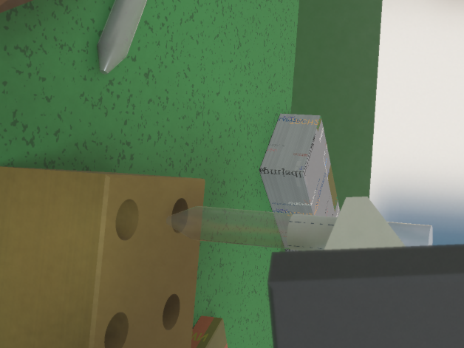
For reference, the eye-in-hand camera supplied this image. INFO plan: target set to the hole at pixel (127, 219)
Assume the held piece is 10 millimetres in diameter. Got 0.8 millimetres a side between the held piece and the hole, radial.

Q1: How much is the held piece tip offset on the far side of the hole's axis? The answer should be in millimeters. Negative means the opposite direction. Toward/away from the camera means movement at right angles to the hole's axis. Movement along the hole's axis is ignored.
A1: 13.0

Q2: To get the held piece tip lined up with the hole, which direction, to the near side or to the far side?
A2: Near side

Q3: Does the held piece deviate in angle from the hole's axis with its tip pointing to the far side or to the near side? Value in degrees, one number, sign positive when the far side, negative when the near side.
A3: 2

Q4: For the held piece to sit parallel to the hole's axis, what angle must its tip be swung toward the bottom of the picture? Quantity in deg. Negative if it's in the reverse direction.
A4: 0

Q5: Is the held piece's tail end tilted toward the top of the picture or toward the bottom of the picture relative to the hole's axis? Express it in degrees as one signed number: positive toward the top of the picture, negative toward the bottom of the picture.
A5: 0

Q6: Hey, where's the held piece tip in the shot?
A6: (168,220)

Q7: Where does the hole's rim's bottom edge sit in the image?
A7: (124,240)

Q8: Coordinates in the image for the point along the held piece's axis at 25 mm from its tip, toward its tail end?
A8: (246,227)

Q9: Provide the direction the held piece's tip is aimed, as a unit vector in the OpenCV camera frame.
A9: [-0.97, -0.05, 0.22]

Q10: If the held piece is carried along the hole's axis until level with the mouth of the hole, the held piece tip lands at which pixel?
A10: (151,219)

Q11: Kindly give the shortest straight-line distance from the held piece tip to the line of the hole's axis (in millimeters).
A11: 13.0
